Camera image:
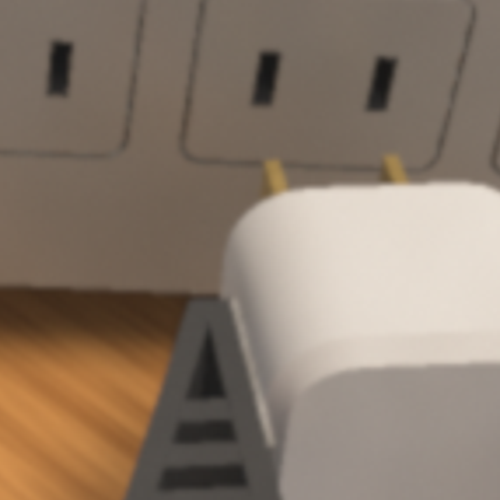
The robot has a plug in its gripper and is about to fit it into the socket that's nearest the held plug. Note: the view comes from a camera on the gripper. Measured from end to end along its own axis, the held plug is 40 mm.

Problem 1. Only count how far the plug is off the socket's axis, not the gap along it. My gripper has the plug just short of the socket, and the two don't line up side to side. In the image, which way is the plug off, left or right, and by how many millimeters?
Left, 2 mm
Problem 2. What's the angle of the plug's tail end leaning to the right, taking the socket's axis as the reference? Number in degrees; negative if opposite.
3
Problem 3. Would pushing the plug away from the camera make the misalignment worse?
Yes
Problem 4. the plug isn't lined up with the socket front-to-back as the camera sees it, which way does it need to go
forward, toward the camera
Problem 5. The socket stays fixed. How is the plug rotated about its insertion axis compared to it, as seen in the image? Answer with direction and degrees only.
counterclockwise 3 degrees
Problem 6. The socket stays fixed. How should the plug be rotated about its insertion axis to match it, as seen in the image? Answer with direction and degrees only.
clockwise 3 degrees
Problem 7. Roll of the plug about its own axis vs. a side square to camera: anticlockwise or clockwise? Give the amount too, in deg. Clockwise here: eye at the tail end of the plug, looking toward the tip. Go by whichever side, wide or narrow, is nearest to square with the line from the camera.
clockwise, 21°
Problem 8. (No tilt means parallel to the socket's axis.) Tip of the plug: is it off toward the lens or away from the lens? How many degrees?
Toward the lens, 2°
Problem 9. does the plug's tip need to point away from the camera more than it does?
yes
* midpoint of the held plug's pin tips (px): (326, 179)
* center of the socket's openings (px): (323, 81)
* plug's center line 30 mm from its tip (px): (397, 378)
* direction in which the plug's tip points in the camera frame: [-0.06, -0.58, 0.81]
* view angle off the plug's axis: 40°
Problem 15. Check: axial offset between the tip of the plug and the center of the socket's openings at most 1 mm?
no
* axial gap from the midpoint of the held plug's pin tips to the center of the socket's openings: 10 mm
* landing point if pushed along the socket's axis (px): (313, 127)
